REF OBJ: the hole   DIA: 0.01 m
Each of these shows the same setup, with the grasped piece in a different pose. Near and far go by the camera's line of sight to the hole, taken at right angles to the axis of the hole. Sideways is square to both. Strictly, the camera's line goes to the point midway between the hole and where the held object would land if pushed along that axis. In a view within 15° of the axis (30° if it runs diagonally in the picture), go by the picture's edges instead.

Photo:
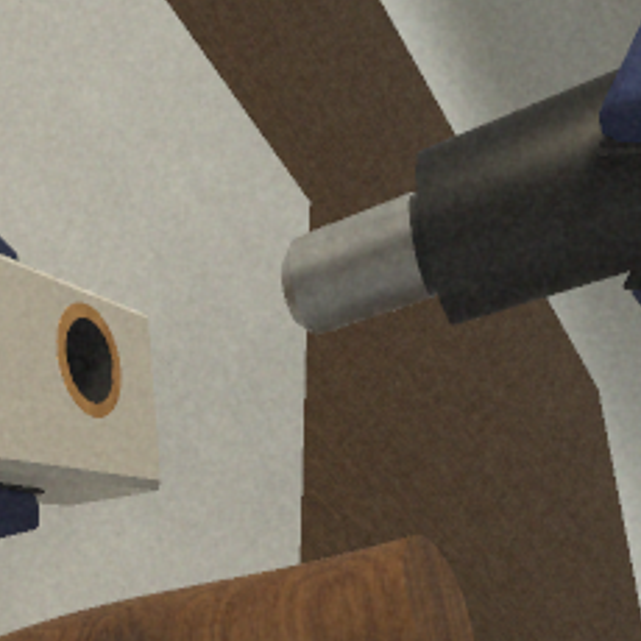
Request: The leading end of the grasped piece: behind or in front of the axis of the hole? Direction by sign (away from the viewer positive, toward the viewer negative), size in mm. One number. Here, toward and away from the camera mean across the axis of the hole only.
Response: -2

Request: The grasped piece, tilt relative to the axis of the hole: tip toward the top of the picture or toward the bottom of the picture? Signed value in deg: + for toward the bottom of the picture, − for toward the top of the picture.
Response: 3

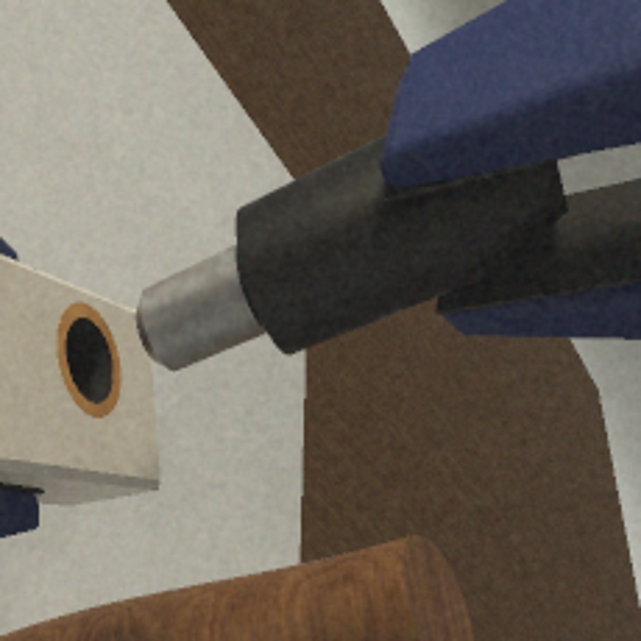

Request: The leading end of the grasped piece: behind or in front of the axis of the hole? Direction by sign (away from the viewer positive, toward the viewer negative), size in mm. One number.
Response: -1

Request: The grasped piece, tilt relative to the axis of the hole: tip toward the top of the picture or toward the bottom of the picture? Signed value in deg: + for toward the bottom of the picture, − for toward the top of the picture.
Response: 7

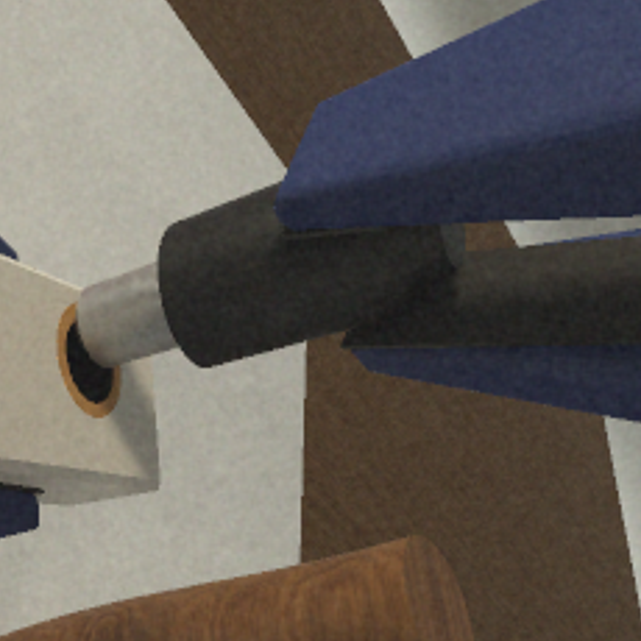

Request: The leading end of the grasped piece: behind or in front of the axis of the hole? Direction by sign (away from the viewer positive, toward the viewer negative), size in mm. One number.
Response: 2

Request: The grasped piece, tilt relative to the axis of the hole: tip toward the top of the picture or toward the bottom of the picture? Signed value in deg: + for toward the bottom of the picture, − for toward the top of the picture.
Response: 1

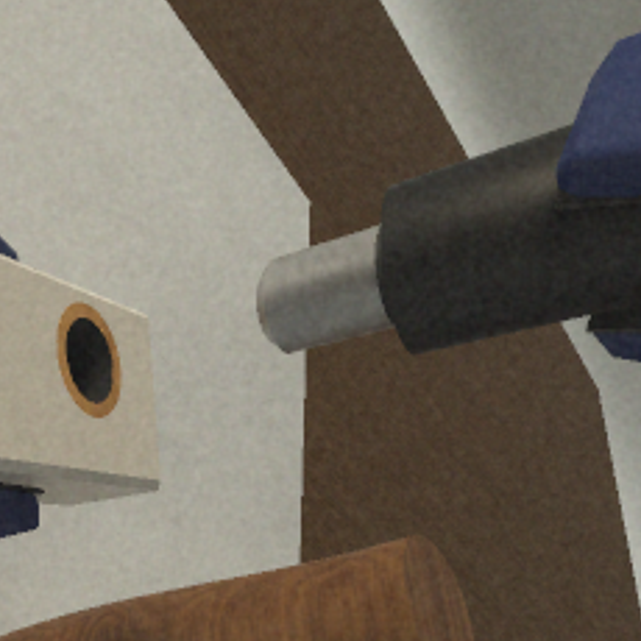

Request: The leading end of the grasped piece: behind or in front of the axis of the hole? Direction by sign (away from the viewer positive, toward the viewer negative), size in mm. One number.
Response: 0

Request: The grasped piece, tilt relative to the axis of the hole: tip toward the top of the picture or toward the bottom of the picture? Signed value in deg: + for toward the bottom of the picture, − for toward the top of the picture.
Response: 0

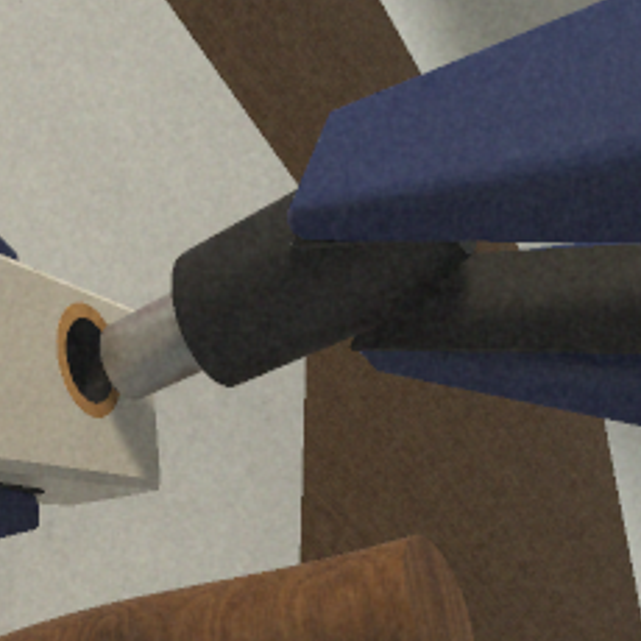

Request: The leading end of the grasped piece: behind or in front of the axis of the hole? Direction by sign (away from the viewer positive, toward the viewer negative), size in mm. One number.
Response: 4

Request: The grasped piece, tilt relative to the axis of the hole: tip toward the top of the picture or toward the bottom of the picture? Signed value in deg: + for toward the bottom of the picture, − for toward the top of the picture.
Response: 9

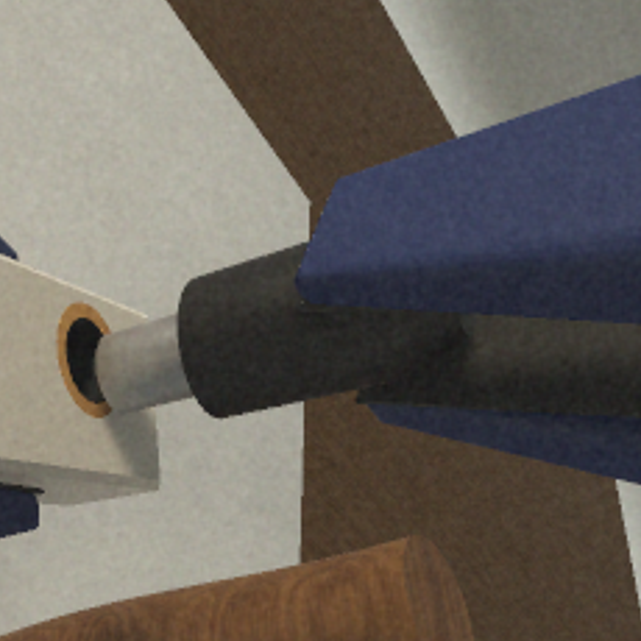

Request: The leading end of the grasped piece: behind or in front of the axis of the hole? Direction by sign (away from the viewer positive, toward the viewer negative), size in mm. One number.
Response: 2

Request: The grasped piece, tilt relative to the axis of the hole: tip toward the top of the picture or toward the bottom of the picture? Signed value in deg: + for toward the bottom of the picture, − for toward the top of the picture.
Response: 0
